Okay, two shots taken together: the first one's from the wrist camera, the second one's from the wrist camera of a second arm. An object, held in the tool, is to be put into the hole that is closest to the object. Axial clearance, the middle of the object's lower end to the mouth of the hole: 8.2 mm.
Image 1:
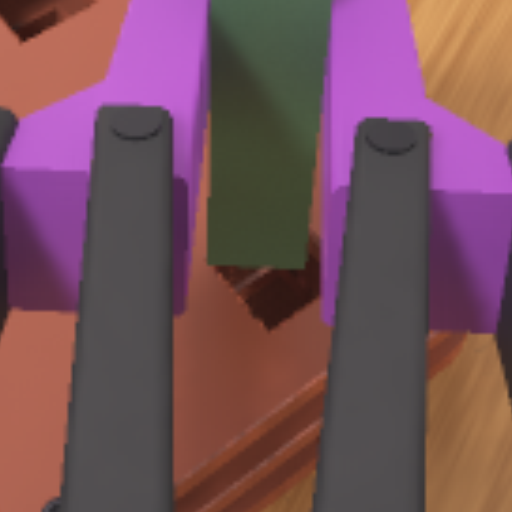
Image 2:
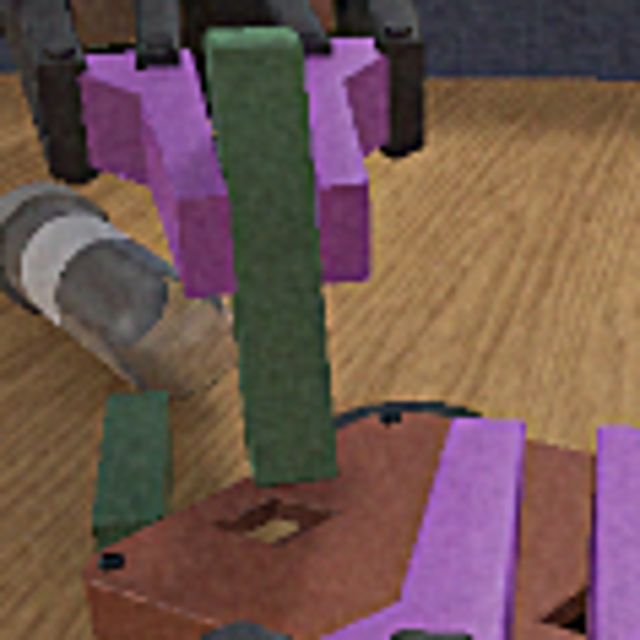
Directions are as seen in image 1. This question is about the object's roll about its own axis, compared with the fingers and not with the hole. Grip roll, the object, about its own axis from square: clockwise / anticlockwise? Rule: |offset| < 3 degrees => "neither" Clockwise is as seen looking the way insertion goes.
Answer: neither

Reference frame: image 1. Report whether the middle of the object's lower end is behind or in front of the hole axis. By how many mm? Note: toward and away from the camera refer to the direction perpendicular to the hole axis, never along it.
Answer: 0.6 mm behind

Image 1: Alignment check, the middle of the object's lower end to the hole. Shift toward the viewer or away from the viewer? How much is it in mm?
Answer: 0.6 mm toward
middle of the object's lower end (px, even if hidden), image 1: [258, 228]
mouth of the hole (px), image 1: [277, 266]
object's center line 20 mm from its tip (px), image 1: [263, 139]
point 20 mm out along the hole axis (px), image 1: [284, 183]
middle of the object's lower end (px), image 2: [292, 470]
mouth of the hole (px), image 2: [277, 518]
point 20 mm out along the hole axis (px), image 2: [265, 400]
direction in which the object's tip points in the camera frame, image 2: [0.02, 0.92, 0.39]
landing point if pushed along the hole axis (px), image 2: [296, 517]
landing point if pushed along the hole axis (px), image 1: [256, 260]
